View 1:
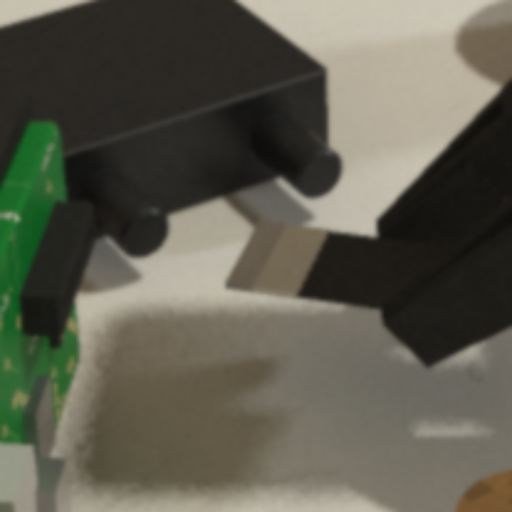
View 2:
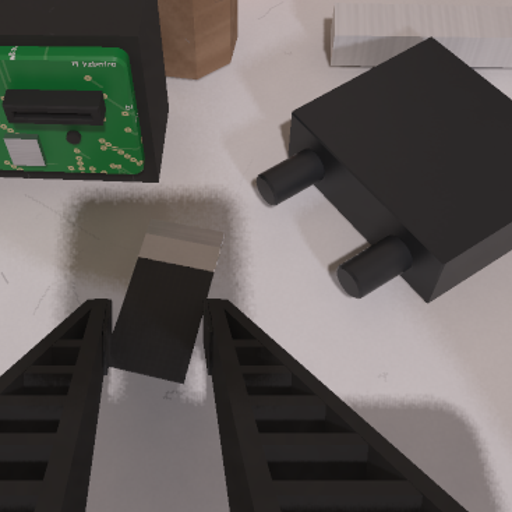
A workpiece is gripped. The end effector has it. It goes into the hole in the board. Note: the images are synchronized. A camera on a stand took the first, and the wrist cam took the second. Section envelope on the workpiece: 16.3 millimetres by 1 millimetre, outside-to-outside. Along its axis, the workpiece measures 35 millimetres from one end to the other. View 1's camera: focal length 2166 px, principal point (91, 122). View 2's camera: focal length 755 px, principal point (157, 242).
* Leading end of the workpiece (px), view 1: (242, 253)
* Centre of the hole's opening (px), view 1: (79, 268)
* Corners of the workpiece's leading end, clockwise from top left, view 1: (259, 219), (259, 225), (225, 288), (224, 282)
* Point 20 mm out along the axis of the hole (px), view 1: (240, 275)
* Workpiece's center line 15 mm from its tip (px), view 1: (349, 268)
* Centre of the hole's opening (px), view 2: (52, 116)
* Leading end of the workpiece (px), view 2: (187, 226)
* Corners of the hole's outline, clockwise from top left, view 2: (12, 112), (90, 114), (92, 120), (14, 118)
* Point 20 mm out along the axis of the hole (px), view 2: (33, 191)
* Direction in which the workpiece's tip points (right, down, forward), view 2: [0.27, -0.82, 0.51]
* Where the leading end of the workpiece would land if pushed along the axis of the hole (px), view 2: (193, 169)
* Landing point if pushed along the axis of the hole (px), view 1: (130, 248)
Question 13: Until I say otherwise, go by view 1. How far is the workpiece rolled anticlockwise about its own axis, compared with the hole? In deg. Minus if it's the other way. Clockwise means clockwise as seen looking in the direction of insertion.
-1.0
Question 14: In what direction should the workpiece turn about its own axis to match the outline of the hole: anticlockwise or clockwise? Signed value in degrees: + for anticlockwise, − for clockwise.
1.0
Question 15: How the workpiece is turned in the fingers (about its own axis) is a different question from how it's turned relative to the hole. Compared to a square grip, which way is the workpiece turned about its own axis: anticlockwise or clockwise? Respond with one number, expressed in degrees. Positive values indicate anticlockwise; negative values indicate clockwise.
4.2
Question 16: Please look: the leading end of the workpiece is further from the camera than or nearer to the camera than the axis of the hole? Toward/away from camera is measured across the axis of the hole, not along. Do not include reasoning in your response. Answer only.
Further
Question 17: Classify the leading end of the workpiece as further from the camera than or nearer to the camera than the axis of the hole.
Further
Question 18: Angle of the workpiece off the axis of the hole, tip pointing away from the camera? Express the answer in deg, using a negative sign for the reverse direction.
7.6
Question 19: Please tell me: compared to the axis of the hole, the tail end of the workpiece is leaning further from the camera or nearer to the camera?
Nearer
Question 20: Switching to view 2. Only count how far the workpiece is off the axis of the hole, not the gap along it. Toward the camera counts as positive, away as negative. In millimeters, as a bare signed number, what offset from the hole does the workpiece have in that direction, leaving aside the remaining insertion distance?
-9
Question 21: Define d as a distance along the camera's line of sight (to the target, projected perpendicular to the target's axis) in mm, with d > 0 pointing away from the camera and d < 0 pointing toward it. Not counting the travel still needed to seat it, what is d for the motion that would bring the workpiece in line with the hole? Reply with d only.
-9
